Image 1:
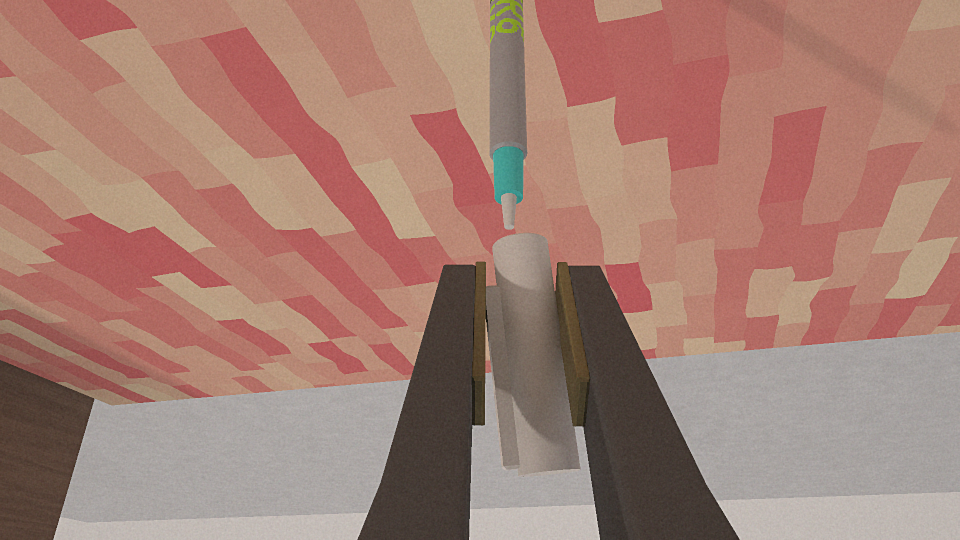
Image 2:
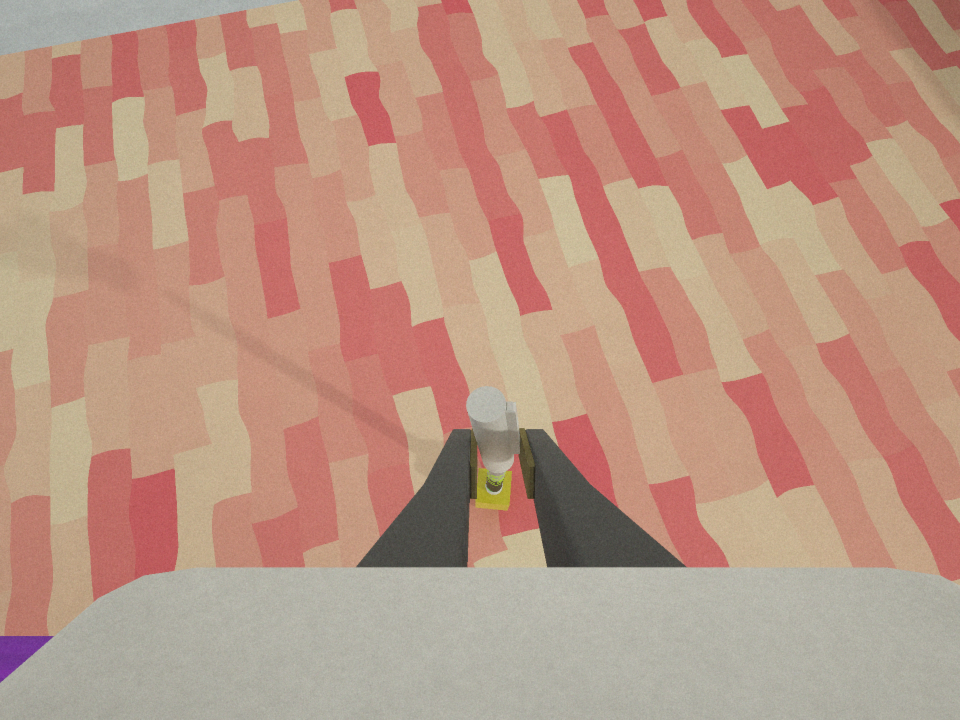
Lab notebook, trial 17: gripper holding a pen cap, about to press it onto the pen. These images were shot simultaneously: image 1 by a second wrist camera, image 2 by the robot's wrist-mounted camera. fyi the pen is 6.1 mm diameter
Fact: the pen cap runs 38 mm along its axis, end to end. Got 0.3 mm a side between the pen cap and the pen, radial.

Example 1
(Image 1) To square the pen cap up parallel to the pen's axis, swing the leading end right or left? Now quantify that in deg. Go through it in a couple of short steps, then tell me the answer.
Leading end at (519, 243)
30 mm back along its center line: (542, 420)
If it were straight, that would be at (523, 415)
The difference has a component of 19.8 px right
At about 6.57 px/mm, that's 19.8 / 6.57 = 3.0 mm
Its rear end leans asin(3.0 / 30) = 6° that way, so its leading end points left
Final answer: 6 degrees right
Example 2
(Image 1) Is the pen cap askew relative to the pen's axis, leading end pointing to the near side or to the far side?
Near side
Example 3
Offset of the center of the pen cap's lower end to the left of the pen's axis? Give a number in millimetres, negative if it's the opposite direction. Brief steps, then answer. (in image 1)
Leading end at (519, 243), pen at (509, 227)
Gap along the axis ≈ 8.3 mm
Pushed straight on, it lands at (518, 203)
Its miss has a component of 10.0 px right
Scale that way ≈ 5.5 px/mm
Offset = 10.0 / 5.5 = 1.8 mm
Final answer: -1.8
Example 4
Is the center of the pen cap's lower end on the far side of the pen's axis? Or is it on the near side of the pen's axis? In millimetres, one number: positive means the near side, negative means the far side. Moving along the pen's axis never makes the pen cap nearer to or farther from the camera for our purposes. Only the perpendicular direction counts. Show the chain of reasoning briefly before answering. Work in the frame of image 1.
Image 1: leading end at (519, 243), pen at (509, 227)
Image 2: leading end at (498, 458), pen at (501, 438)
Let g be the gap along the axis, d the offset away from image 1's camera, and s the offset to the right in image 1
s ≈ 1.8 mm
In image 1 it looks 2.8 mm out along the axis: 0.85 g + 0.53 d = 2.8
In image 2 it looks -5.9 mm out along the axis: 0.24 g + 0.95 d - 0.21 s = -5.9
Solving: g = 8.2 mm, d = -7.9 mm
Final answer: 7.9
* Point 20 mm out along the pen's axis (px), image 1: (510, 325)
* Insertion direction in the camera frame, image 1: [0.01, -0.87, 0.49]
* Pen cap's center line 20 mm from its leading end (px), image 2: (492, 432)
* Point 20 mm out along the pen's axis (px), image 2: (504, 421)
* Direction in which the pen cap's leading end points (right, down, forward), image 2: [0.11, 0.49, 0.86]
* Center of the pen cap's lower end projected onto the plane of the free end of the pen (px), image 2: (497, 463)
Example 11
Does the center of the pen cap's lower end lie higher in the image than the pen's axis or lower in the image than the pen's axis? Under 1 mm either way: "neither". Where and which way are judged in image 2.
Lower
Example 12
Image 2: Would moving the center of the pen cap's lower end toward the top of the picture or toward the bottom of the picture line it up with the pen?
Up
